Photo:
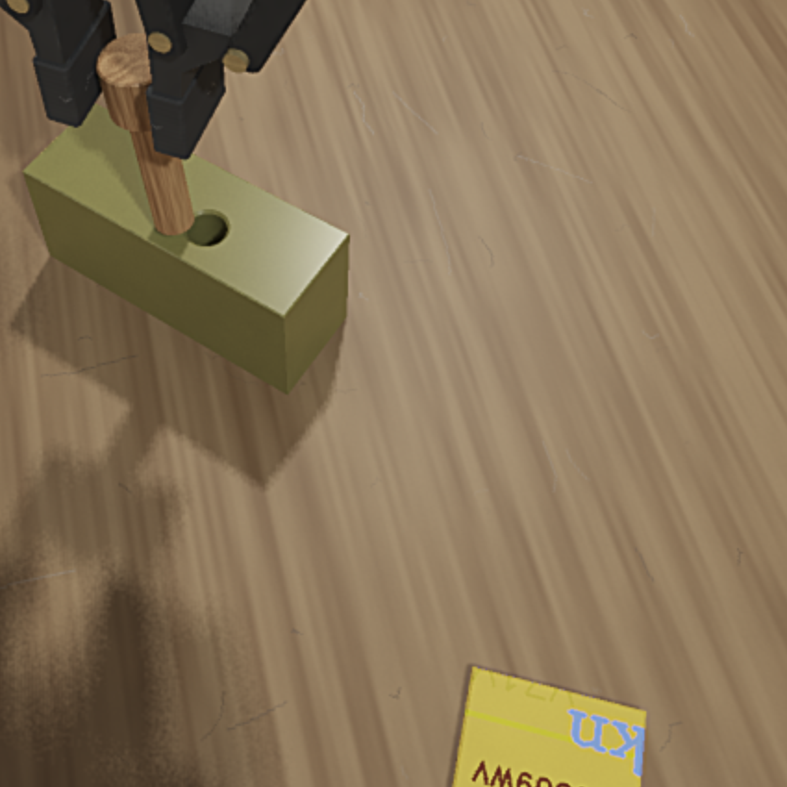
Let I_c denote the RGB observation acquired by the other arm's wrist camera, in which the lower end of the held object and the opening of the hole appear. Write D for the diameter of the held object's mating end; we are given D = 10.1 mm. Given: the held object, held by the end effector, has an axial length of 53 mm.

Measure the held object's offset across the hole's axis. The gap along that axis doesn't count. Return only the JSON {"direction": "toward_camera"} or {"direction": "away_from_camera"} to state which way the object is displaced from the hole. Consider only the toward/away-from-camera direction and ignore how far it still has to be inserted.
{"direction": "away_from_camera"}
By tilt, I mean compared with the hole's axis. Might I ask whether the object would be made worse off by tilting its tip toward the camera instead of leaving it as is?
Yes
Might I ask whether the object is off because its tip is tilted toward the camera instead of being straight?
Yes
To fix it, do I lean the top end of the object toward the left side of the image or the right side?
Right side
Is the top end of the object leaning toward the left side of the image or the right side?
Left side
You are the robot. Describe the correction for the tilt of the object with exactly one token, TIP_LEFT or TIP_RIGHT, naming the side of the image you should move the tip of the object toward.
TIP_LEFT
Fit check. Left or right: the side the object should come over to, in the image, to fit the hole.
Right
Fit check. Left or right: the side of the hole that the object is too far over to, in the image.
Left
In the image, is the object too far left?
Yes
